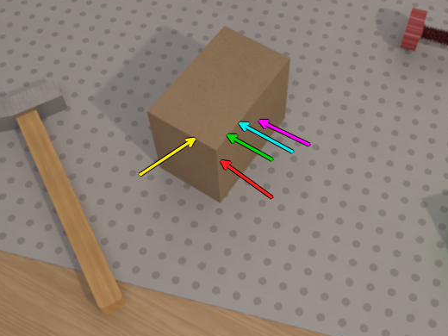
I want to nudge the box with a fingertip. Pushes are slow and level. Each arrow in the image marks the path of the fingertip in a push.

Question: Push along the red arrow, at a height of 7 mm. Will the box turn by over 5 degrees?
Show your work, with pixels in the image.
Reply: The push goes from [271, 197] to [222, 161].
In the image, it goes mostly left.
The center of mass is at [222, 114]. Projected to the push's height, it's at [223, 137].
The push's line passes below the center of mass.
Pushing left, below the center of mass, turns it clockwise.
Answer: Yes
